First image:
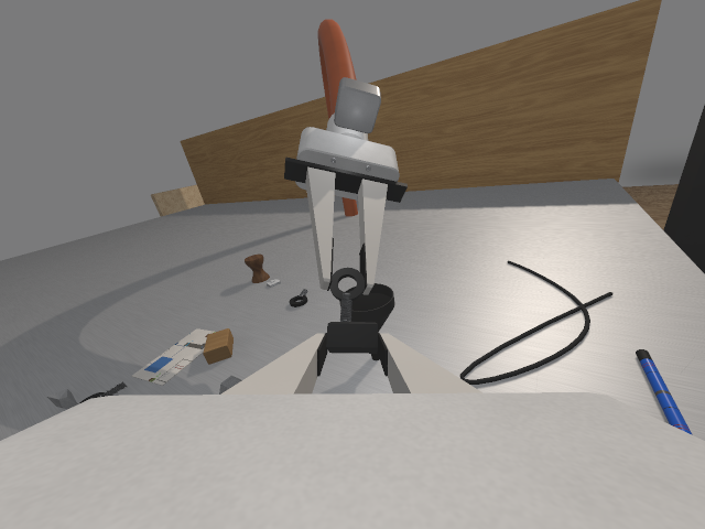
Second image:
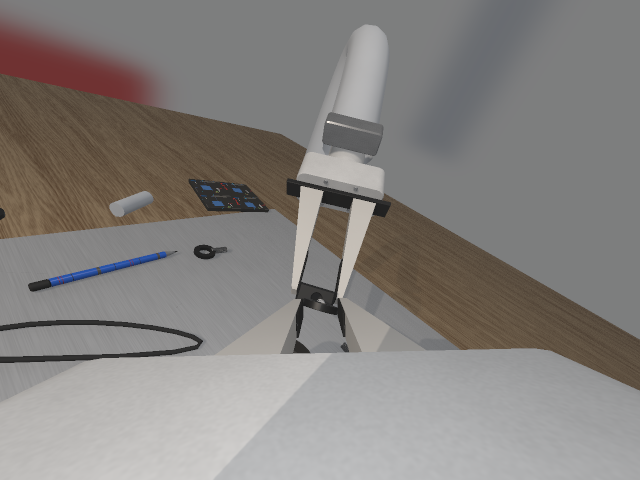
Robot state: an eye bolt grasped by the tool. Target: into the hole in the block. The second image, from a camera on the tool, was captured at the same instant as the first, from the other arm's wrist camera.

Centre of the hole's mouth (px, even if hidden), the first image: [351, 325]
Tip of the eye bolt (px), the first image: [345, 322]
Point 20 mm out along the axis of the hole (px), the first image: [352, 297]
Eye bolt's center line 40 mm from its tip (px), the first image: [347, 270]
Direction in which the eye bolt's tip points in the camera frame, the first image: [-0.02, 0.90, -0.44]
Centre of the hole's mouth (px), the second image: [316, 298]
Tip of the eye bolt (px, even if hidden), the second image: [320, 304]
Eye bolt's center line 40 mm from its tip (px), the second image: [320, 307]
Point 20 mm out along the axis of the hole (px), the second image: [316, 299]
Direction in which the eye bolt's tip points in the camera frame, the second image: [-0.01, 0.16, 0.99]
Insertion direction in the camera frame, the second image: [-0.01, 0.16, 0.99]
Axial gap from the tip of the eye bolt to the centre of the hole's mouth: 2.8 mm
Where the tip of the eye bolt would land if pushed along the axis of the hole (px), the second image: [320, 303]
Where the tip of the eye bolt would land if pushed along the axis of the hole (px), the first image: [345, 326]
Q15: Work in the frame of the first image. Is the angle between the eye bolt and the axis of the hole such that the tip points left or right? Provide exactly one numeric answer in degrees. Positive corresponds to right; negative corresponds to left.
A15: 0
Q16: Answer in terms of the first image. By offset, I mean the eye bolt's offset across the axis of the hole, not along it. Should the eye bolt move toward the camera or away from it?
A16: toward
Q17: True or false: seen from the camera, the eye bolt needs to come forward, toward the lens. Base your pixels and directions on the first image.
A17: True
